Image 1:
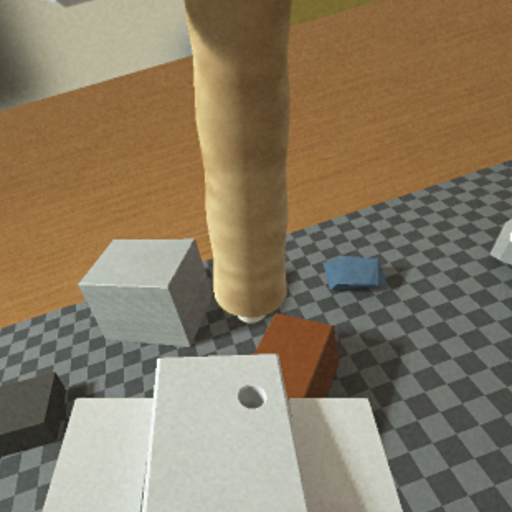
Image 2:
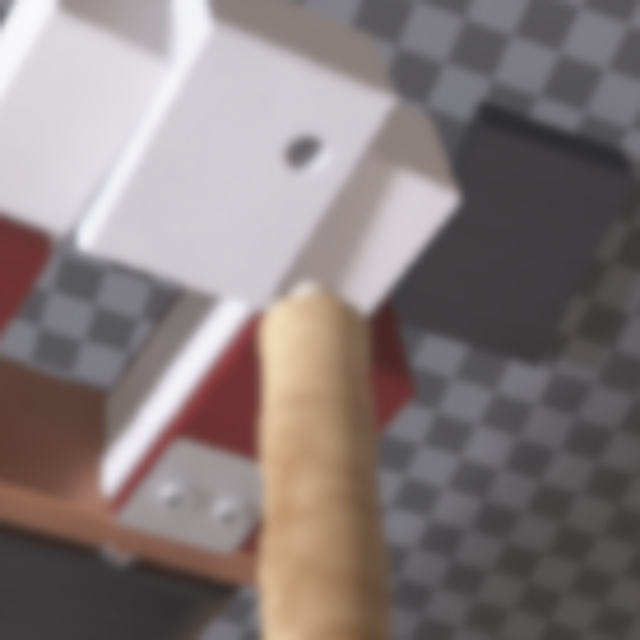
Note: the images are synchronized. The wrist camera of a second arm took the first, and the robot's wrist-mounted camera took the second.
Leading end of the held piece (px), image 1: (251, 311)
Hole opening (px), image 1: (251, 396)
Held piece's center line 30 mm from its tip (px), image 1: (243, 119)
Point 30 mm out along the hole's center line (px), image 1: (258, 249)
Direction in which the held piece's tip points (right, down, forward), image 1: [0.07, 0.82, 0.57]
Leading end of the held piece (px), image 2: (313, 297)
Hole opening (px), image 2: (306, 154)
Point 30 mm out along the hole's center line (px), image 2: (358, 330)
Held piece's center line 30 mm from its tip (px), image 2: (325, 567)
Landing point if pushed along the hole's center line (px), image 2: (282, 175)
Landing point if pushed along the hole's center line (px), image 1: (247, 414)
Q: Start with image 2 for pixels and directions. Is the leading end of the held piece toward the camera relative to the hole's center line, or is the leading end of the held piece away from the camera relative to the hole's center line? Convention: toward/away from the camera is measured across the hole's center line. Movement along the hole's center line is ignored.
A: Away
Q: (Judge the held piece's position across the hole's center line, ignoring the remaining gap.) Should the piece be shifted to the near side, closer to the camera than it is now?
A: Yes
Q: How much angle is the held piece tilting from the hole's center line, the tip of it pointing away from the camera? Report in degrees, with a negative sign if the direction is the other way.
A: -3.2
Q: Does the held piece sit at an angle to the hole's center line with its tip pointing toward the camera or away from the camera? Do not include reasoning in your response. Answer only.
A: Toward
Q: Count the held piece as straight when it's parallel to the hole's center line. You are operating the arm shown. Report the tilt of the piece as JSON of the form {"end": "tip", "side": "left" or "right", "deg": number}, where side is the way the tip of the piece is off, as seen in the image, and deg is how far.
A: {"end": "tip", "side": "right", "deg": 8.2}
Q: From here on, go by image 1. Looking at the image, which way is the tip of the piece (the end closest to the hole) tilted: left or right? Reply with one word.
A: right
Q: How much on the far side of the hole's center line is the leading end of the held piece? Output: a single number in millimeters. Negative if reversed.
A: -3.5
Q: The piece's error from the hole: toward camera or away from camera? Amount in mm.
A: Toward camera, 3.5 mm.
